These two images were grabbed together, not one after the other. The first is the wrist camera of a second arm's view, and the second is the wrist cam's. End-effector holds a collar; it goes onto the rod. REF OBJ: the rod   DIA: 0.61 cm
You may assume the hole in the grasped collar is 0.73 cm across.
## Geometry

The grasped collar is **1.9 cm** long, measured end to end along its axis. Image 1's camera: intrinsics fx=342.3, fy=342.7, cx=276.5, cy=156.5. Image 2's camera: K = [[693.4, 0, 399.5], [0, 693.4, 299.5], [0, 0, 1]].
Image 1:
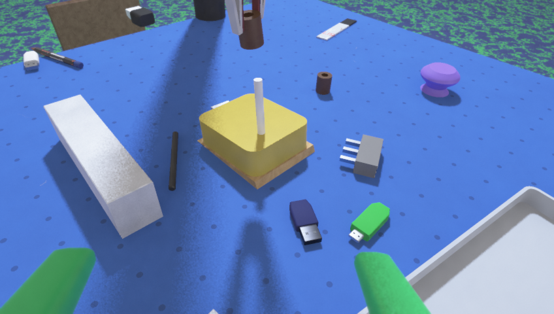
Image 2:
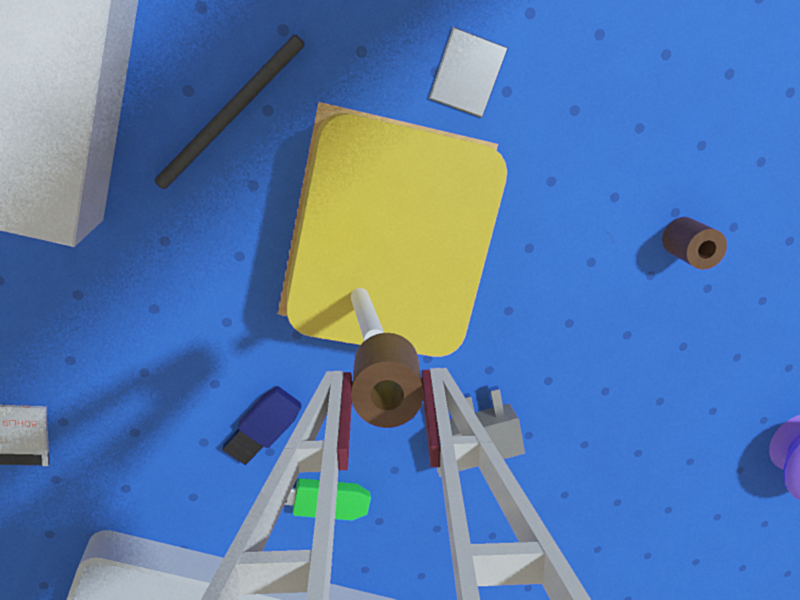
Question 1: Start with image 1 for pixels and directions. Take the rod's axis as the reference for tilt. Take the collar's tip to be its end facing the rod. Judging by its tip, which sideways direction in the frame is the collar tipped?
Right

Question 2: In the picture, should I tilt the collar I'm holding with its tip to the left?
Yes

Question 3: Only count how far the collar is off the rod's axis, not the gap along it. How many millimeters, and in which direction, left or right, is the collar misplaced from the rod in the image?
2 mm, left

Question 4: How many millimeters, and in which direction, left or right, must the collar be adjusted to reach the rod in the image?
2 mm, right

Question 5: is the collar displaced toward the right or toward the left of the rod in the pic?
toward the left

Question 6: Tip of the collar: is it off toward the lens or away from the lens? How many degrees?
Away from the lens, 6°

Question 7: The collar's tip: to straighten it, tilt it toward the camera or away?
Toward, by 6°.

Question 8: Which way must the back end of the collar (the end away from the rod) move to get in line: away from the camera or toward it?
Away from the camera

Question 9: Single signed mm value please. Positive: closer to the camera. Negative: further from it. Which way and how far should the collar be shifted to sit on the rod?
2

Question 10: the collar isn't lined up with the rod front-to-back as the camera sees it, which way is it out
back, away from the camera

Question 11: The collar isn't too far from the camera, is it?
Yes, it is.
